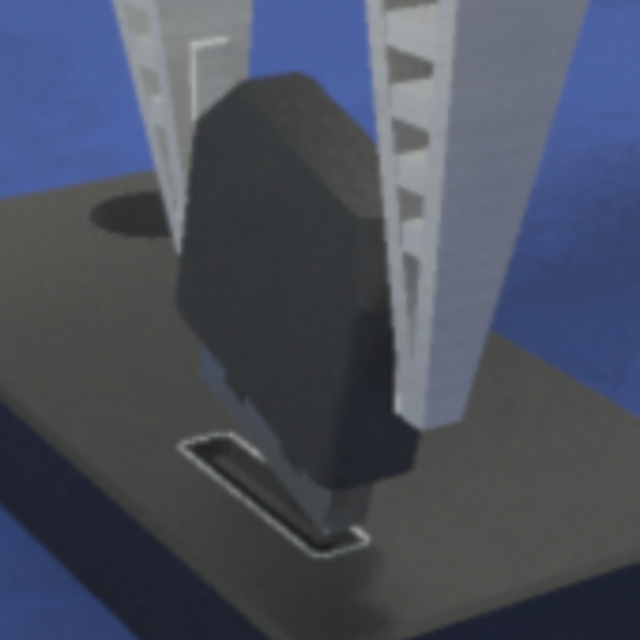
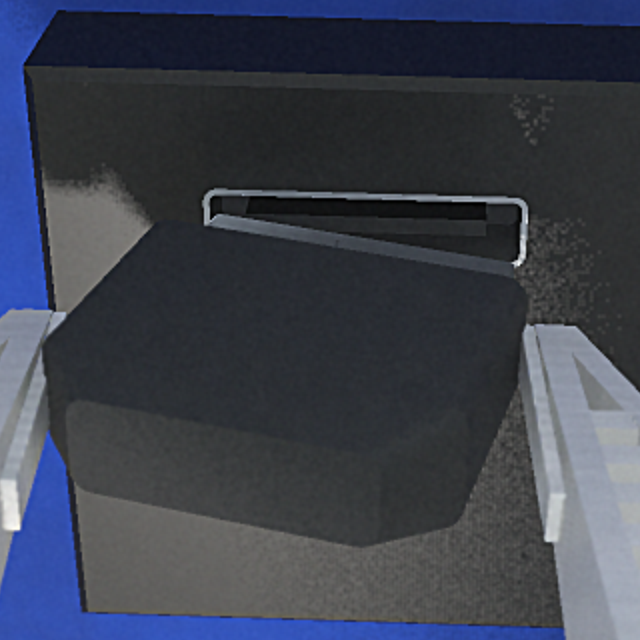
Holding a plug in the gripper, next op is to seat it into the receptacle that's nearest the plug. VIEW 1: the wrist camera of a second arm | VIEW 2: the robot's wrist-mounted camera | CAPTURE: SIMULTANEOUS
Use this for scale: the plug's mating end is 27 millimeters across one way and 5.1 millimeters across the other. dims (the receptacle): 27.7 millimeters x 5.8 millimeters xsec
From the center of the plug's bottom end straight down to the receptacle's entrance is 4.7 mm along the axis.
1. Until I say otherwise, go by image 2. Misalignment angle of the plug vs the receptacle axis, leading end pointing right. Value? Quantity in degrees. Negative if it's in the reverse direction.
13.8

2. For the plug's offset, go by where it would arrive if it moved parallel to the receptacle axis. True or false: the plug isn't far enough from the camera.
False

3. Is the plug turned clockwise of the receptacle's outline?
Yes.

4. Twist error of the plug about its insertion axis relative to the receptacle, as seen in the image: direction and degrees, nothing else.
clockwise 1.7°
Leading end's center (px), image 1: (279, 448)
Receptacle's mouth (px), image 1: (270, 491)
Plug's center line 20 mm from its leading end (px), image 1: (307, 281)
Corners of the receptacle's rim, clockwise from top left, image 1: (180, 445), (226, 433), (367, 541), (318, 556)
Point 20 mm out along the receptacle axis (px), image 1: (271, 307)
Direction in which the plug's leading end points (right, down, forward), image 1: [-0.14, 0.64, 0.75]
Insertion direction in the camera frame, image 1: [-0.01, 0.79, 0.61]
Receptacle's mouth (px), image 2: (365, 228)
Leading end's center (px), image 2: (362, 262)
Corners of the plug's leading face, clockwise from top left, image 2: (216, 212), (515, 261), (510, 314), (217, 263)
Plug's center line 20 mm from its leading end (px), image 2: (287, 373)
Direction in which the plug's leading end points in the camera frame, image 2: [0.27, -0.51, 0.82]
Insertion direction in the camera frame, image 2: [0.03, -0.53, 0.85]
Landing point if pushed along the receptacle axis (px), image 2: (364, 239)
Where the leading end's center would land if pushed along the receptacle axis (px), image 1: (279, 489)

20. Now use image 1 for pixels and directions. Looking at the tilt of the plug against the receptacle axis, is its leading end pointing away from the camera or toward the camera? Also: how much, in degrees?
Away, 11.9°

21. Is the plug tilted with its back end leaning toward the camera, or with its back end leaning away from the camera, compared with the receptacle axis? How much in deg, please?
Toward, 11.9°

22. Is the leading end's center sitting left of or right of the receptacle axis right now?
Right

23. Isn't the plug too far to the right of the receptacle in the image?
Yes
